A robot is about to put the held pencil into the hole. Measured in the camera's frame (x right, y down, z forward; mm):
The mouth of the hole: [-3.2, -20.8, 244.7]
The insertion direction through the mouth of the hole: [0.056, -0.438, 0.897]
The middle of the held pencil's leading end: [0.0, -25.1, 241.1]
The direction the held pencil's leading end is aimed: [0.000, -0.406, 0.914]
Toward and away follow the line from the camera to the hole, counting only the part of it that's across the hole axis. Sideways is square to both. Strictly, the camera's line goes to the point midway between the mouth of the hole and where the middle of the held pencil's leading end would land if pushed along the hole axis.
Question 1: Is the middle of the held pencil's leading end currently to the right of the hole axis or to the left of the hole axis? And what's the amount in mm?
Right, 2.3 mm
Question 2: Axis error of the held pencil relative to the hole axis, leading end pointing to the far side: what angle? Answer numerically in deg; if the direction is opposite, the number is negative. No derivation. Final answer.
+3
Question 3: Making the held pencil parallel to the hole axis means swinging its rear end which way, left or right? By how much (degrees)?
Left, 3°
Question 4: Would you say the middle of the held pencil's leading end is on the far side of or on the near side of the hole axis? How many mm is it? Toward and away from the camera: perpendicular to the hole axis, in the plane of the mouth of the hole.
Near side, 5.9 mm
